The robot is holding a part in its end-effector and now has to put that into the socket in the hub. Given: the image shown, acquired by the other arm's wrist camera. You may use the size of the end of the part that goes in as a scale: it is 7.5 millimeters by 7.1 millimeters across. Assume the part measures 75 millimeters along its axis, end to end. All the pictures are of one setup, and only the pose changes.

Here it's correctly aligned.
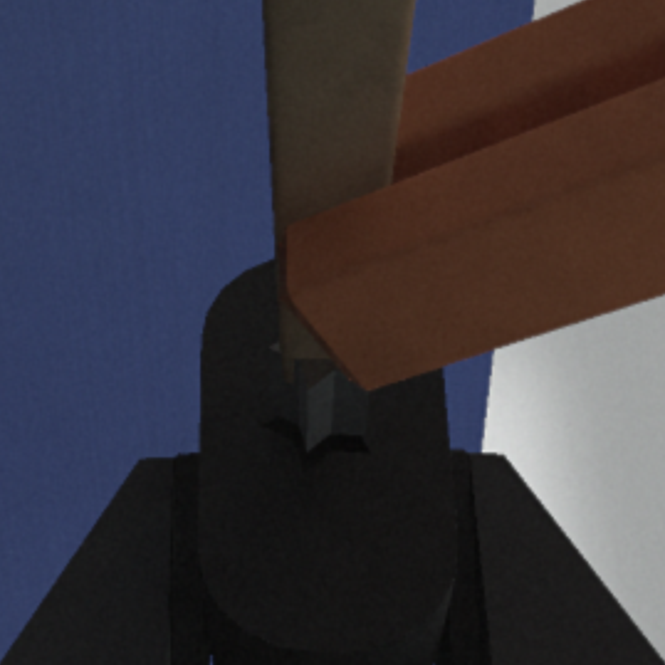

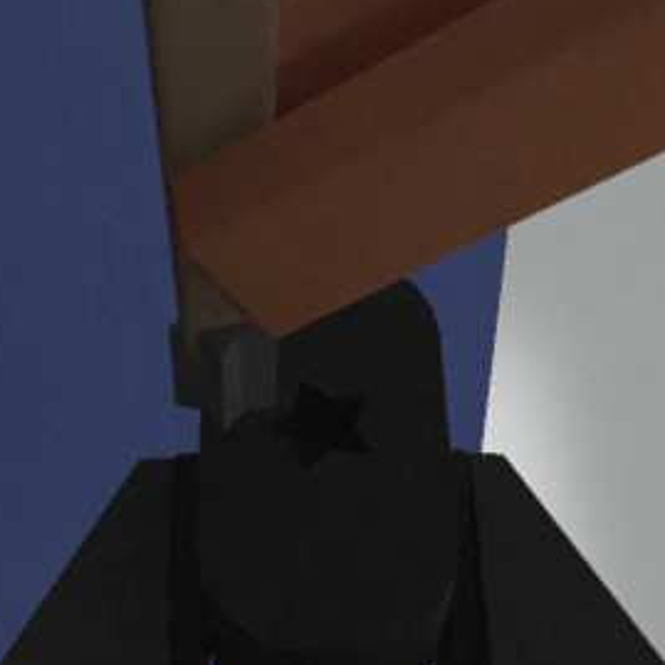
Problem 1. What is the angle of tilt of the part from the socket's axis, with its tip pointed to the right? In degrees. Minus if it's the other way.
0
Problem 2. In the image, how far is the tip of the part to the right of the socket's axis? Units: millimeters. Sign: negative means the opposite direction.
-7.1
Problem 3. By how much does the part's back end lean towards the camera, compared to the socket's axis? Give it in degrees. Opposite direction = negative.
-8
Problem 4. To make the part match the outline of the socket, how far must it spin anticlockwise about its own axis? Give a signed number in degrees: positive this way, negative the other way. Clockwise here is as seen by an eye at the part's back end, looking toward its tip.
-17
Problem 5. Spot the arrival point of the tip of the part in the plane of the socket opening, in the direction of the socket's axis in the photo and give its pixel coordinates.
(229, 430)
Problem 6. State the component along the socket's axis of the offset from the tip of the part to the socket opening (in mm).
4.6 mm

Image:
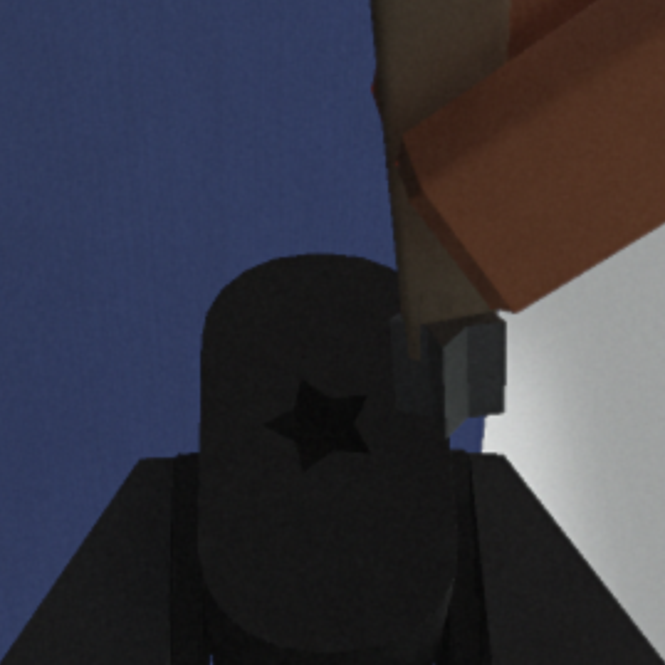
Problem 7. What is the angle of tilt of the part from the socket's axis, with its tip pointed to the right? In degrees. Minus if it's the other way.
8
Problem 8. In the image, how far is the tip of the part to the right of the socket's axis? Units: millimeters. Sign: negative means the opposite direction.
9.3
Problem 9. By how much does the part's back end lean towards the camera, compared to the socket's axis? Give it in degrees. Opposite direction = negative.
-12
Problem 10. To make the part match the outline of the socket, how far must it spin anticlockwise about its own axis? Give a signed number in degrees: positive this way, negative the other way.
-8
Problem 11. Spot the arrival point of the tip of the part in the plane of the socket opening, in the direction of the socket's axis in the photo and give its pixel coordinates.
(438, 473)
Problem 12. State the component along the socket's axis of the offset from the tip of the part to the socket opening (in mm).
9.4 mm

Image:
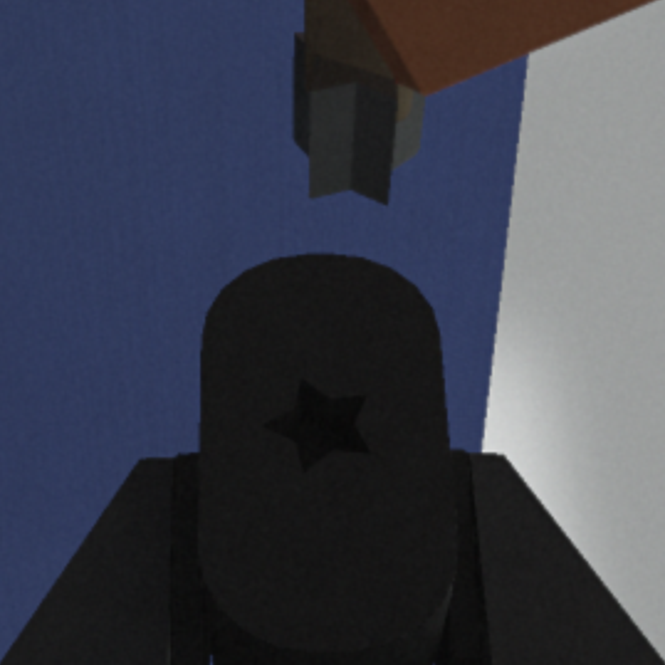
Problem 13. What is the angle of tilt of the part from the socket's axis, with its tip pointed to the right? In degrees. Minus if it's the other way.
0
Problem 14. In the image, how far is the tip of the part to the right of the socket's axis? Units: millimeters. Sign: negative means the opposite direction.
1.3
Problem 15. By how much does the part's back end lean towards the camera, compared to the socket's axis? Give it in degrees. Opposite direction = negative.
0
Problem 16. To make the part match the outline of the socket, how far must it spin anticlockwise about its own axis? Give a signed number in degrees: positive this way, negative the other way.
26
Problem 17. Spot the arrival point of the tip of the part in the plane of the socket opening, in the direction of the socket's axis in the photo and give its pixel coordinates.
(337, 428)
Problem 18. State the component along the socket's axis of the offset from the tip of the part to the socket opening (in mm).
27.5 mm

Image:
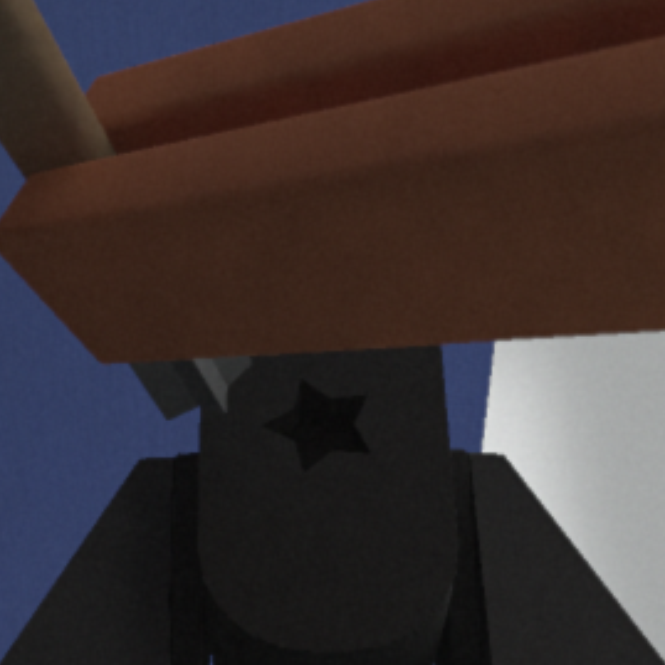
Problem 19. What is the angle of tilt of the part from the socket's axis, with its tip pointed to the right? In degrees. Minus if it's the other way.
19
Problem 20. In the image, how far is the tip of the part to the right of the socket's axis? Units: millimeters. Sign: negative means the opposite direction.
-8.7
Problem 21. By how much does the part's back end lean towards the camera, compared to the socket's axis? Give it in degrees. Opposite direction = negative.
-4
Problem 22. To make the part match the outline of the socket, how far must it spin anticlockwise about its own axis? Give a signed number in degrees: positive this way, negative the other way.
25
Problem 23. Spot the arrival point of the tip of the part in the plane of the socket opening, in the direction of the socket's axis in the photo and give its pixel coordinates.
(207, 430)
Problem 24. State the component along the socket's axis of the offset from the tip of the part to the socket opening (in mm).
6.0 mm

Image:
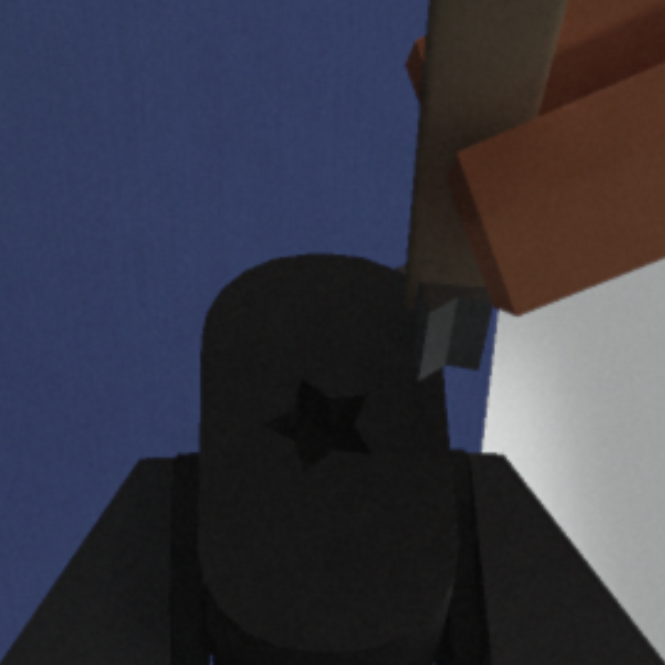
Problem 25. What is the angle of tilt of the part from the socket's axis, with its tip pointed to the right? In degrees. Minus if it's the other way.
0
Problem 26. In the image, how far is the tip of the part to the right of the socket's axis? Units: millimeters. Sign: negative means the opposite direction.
8.2
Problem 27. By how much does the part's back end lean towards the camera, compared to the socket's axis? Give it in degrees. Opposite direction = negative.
0
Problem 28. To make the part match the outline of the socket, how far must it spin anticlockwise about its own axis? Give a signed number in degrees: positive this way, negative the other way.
7
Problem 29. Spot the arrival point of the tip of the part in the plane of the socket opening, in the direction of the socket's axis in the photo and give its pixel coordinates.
(432, 375)
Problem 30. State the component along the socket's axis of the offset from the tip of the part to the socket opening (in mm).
4.0 mm

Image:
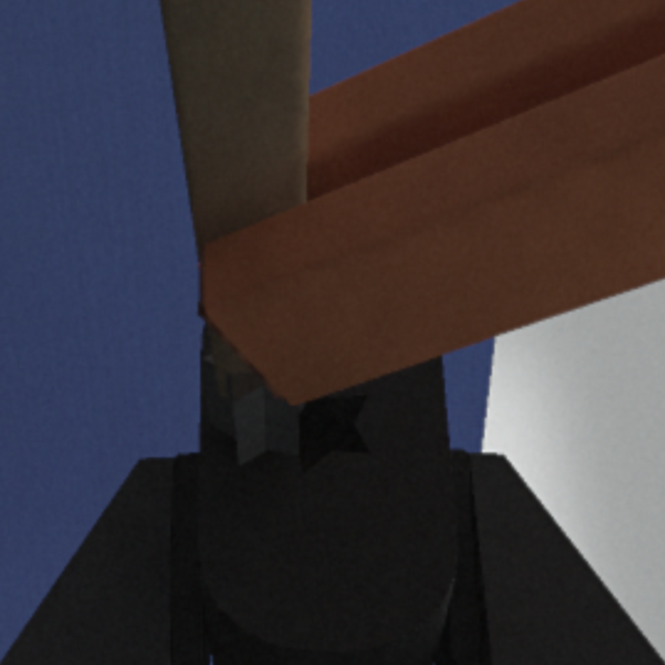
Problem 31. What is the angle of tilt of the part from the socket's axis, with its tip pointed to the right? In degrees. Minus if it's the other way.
1
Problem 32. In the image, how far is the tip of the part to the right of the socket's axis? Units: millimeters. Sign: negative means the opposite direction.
-4.6
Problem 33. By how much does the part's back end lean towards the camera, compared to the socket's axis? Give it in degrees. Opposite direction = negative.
-2
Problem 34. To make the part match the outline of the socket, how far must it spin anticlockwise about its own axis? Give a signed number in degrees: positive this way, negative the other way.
7
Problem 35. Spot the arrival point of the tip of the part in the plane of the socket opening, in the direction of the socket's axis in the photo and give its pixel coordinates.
(261, 430)
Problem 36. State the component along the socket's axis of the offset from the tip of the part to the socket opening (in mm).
0.3 mm

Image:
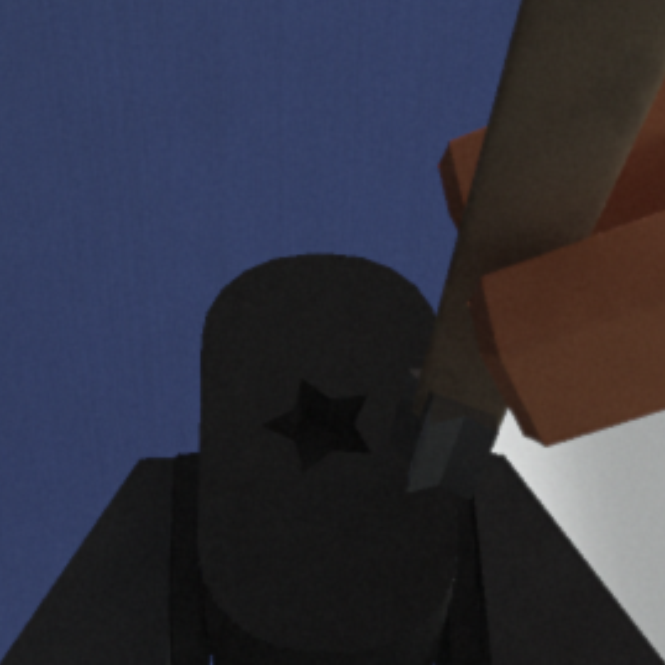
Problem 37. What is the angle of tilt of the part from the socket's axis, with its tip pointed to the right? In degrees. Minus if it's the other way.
-6
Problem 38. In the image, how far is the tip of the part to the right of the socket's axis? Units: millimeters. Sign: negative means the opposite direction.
8.9
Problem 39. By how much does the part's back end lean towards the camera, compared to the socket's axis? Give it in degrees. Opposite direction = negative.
-4
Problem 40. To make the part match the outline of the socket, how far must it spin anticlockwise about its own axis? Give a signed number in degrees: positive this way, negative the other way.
23
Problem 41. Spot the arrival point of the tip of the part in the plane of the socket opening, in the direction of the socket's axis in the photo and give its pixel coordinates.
(431, 497)
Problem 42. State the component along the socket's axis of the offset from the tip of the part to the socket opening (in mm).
4.9 mm
